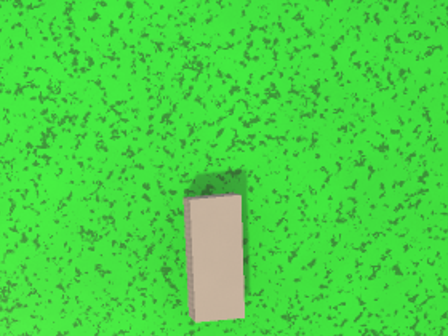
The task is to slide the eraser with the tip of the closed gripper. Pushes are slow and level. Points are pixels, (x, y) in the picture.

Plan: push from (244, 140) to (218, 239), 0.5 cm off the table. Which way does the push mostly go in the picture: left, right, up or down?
down

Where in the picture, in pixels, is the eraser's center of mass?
(213, 257)

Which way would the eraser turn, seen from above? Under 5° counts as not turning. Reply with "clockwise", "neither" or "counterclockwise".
neither
